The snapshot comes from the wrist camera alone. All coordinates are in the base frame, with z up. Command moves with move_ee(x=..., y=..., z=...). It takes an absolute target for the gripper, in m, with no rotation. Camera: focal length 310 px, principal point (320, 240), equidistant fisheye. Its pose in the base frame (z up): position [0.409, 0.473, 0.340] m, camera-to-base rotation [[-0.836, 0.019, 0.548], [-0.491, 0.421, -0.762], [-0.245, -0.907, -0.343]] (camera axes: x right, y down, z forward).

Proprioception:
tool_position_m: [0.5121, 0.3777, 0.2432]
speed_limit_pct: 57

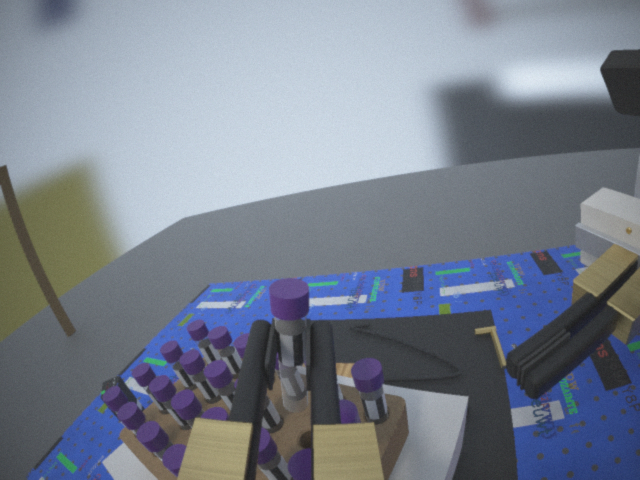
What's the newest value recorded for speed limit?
57%
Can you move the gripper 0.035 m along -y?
move_ee(x=0.5121, y=0.3427, z=0.2432)
